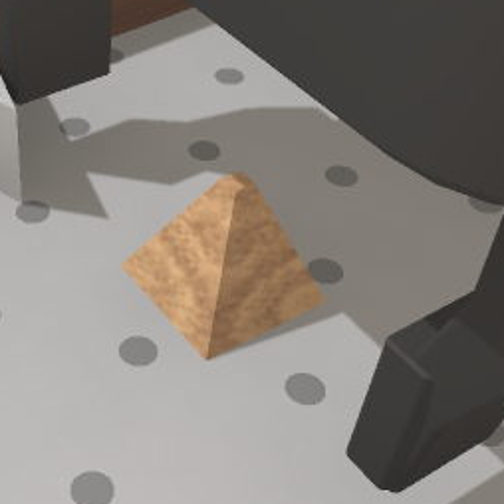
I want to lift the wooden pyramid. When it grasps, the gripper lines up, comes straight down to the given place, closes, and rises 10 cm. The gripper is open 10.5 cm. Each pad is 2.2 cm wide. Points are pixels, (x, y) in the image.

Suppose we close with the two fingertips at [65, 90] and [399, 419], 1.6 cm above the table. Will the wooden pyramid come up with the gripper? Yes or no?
Yes
